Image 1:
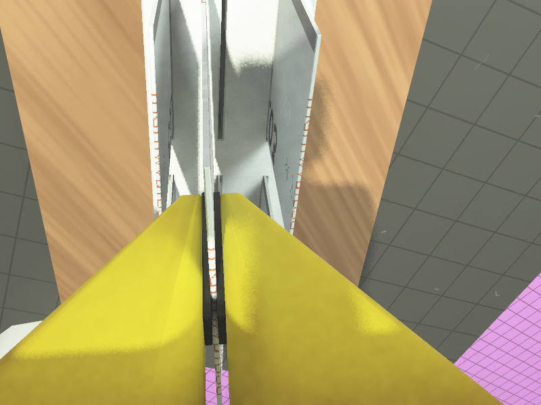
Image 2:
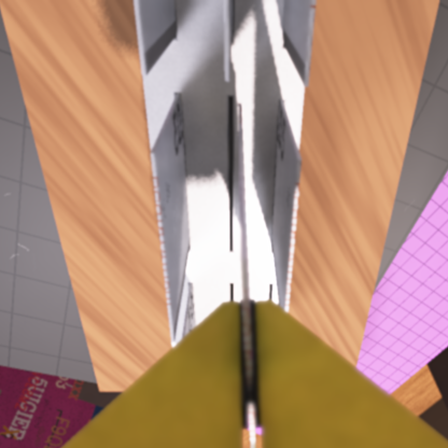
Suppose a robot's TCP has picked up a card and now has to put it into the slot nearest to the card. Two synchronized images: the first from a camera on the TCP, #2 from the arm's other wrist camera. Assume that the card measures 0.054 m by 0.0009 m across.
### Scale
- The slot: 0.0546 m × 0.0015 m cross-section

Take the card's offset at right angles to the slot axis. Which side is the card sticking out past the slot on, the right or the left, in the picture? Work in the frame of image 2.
right
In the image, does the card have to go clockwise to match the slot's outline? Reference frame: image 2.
Yes.
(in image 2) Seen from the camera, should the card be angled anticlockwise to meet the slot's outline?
No
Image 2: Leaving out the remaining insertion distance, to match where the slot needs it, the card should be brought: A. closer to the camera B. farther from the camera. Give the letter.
B
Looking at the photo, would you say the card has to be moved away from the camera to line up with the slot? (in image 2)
Yes
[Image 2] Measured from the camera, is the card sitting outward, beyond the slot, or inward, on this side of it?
Inward
